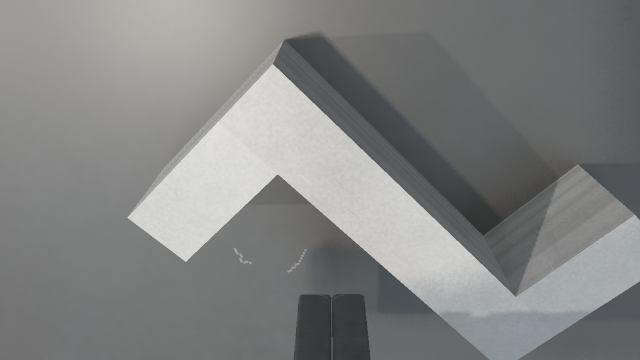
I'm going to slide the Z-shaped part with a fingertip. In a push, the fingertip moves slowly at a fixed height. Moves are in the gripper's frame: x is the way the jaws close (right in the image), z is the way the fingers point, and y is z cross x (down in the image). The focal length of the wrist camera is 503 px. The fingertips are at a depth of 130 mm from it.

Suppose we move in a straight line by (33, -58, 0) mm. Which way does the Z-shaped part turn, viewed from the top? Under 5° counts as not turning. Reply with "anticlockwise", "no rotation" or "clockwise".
anticlockwise

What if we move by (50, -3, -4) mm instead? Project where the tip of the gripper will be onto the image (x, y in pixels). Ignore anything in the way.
(534, 326)

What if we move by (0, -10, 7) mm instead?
(331, 278)
